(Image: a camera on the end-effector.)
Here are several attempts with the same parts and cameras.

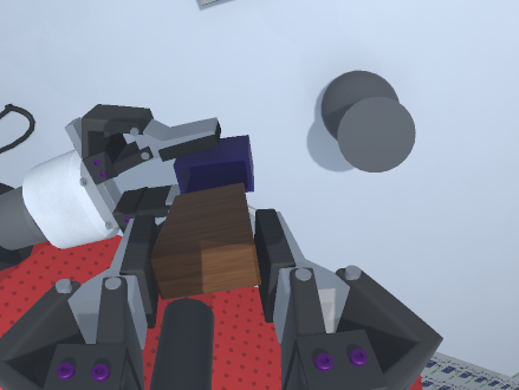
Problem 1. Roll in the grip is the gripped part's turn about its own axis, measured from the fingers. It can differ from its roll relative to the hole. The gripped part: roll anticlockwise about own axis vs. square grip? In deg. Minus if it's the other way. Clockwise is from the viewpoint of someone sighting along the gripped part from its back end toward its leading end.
10
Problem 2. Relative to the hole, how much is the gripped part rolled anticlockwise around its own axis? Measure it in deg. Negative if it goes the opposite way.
2
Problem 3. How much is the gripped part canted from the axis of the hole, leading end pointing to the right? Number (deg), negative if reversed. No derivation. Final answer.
-1
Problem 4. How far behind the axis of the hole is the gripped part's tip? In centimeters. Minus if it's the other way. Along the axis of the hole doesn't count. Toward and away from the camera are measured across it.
0.6
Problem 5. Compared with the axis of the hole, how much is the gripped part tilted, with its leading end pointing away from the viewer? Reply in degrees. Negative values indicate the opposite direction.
14

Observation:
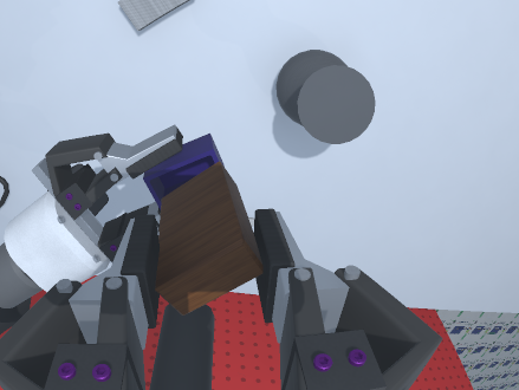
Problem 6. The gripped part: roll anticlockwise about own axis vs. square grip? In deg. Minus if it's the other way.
31
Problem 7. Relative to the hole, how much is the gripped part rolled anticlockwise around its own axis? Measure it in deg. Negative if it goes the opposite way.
11
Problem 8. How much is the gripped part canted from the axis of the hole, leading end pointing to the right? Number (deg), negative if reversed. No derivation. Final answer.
-2
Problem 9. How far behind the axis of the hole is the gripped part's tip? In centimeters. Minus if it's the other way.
0.0
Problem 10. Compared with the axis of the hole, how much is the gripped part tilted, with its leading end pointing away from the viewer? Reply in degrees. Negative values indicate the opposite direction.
0

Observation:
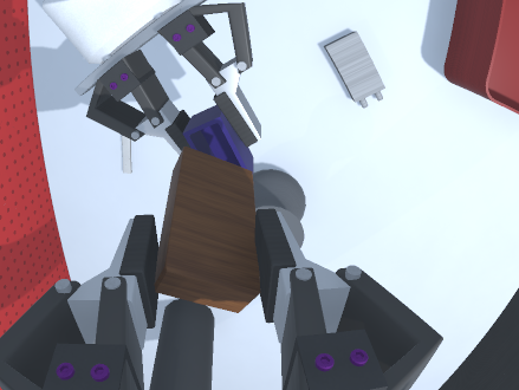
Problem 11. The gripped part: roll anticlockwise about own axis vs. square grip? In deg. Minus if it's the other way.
-25
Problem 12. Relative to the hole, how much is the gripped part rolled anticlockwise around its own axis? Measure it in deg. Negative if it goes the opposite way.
38
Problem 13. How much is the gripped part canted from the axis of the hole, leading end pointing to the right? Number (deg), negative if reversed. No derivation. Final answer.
-7
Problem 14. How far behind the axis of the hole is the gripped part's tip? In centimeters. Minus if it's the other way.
-0.2
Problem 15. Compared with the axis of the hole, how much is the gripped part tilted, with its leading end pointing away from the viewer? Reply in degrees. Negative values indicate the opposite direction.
-9

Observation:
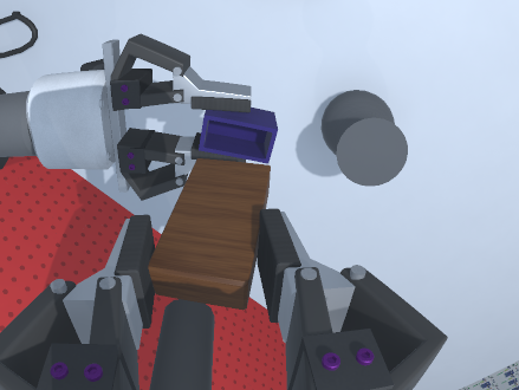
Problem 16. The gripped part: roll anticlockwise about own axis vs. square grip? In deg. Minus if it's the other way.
2
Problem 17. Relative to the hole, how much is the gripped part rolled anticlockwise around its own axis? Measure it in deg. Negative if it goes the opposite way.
11
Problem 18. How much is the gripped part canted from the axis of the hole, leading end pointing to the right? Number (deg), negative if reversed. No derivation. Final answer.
8
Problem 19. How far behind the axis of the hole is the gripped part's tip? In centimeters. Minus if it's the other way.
0.5
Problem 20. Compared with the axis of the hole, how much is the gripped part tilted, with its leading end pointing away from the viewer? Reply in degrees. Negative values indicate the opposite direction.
-7

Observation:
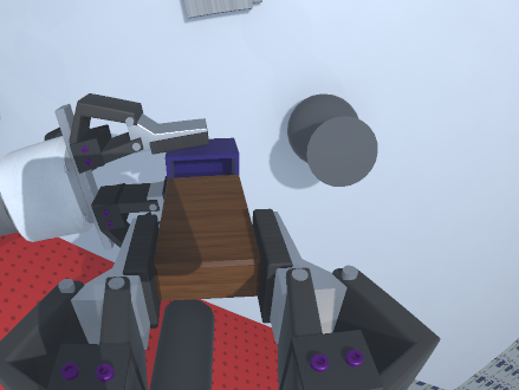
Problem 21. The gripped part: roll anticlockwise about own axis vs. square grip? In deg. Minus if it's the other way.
0
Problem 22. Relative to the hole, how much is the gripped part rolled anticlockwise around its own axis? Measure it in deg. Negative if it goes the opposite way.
0
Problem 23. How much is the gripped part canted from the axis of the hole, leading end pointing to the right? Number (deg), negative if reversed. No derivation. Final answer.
0
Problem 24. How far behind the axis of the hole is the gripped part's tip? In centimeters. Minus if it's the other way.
0.0
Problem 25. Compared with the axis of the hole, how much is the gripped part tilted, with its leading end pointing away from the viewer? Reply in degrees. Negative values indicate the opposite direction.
0

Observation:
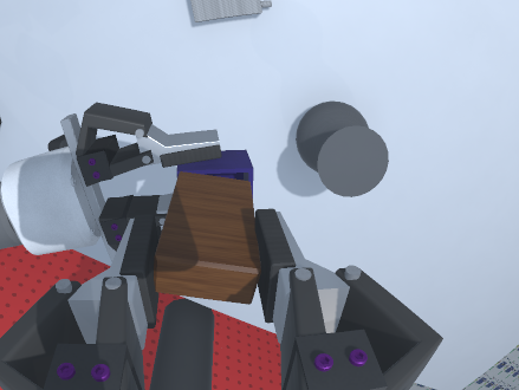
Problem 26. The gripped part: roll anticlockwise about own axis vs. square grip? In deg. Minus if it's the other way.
-10
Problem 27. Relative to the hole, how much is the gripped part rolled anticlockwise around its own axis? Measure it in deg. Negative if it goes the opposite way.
-10
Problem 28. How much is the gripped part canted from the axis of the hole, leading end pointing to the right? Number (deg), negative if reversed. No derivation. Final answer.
5
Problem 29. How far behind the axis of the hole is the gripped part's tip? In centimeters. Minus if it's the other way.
-0.5

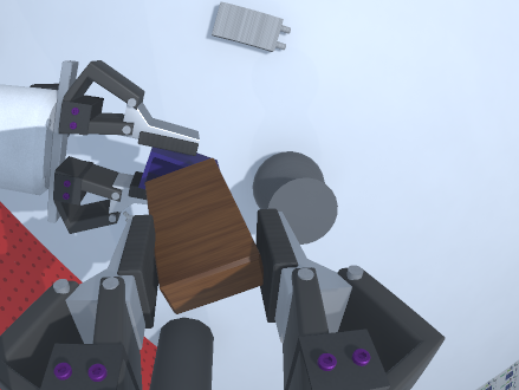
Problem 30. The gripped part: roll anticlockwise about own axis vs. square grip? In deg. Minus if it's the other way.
13
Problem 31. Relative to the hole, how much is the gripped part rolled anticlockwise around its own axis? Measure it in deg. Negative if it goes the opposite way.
39
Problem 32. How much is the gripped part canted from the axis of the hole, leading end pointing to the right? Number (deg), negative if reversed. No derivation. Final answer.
-10
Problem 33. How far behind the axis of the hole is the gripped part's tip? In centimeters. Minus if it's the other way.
-0.6
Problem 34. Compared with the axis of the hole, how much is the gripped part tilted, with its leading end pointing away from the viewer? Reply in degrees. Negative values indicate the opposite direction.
-10

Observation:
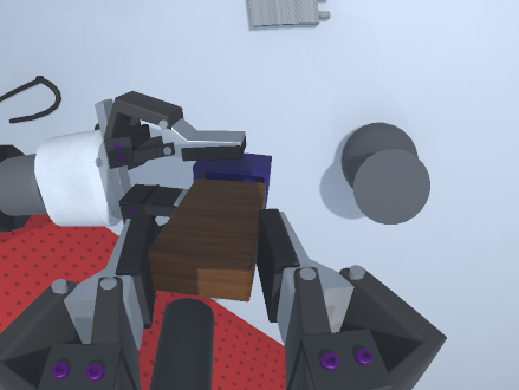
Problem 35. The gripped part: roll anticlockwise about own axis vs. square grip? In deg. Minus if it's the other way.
-1
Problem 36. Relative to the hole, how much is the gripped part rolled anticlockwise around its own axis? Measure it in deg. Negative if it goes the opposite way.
3
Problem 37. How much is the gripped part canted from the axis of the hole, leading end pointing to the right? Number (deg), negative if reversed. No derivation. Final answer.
0
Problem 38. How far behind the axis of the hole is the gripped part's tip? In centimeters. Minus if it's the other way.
-0.2
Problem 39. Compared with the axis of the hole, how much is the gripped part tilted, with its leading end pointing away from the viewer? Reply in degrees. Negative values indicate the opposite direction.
1
